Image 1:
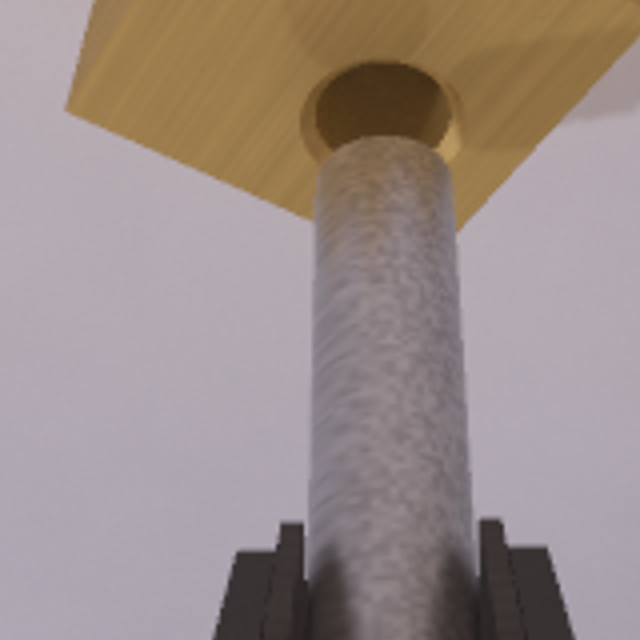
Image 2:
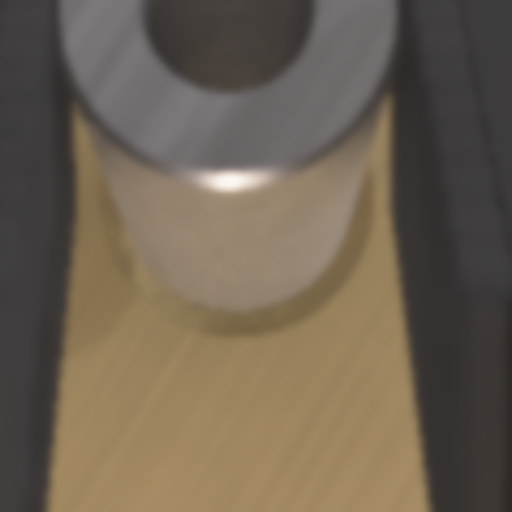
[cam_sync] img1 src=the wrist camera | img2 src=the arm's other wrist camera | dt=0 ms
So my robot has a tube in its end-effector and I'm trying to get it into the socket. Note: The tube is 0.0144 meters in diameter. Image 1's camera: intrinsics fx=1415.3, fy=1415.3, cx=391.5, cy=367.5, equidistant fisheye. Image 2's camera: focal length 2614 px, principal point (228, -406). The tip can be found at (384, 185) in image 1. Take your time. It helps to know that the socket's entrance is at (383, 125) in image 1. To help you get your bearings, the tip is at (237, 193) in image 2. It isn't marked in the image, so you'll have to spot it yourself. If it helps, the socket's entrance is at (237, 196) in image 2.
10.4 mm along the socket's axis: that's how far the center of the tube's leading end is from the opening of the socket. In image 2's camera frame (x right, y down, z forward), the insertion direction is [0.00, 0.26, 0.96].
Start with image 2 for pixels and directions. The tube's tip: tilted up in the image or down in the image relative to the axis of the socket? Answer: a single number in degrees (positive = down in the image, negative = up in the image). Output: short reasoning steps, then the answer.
Tip at (237, 193)
50 mm back along its center line: (230, 57)
If it were straight, that would be at (235, 148)
The difference has a component of 90.5 px up in the image
At about 22.69 px/mm, that's 90.5 / 22.69 = 4.0 mm
Its tail end leans asin(4.0 / 50) = 5° that way, so its tip points down in the image
Answer: 5
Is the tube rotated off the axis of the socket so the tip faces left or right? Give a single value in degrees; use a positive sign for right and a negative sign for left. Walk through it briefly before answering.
Tip at (237, 193)
50 mm back along its center line: (230, 57)
If it were straight, that would be at (235, 148)
The difference has a component of 5.4 px left
At about 22.52 px/mm, that's 5.4 / 22.52 = 0.2 mm
Its tail end leans asin(0.2 / 50) = 0° that way
Answer: 0
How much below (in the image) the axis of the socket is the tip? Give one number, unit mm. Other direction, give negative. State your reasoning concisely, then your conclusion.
Tip at (237, 193), socket at (237, 196)
Gap along the axis ≈ 10.4 mm
Pushed straight in, it lands at (237, 200)
Its miss has a component of 4.1 px down in the image
Scale that way ≈ 15.3 px/mm
Offset = 4.1 / 15.3 = 0.3 mm
Answer: 0.3
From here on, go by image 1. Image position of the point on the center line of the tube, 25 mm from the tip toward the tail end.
(388, 377)
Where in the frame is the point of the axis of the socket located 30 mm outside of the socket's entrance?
(386, 323)
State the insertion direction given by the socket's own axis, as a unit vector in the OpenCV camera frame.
[-0.01, -0.75, 0.66]
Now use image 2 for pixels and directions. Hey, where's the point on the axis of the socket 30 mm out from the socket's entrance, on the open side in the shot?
(236, 174)
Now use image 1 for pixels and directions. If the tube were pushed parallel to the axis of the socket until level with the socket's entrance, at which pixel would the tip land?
(383, 123)
